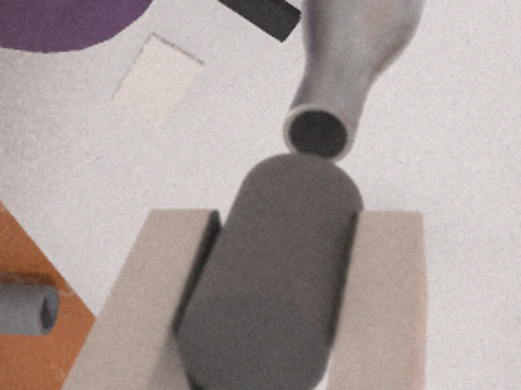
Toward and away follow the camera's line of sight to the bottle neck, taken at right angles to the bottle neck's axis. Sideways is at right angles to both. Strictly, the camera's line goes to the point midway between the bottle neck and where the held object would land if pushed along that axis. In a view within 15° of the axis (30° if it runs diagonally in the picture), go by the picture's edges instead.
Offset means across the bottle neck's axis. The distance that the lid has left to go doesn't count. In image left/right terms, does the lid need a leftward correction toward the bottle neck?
Yes
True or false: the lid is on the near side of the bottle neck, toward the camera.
True
